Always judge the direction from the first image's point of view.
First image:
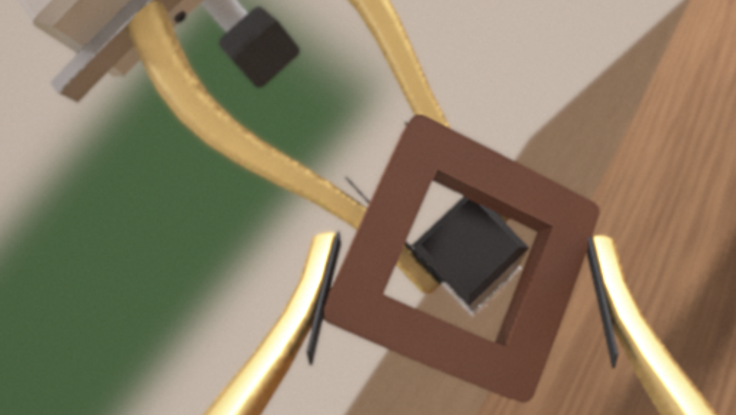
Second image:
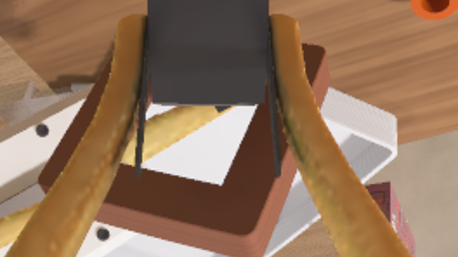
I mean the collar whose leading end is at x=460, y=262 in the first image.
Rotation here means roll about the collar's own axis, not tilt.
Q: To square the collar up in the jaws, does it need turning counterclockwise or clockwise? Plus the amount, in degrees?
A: 22.1° counterclockwise
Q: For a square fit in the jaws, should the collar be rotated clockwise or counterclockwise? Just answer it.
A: counterclockwise
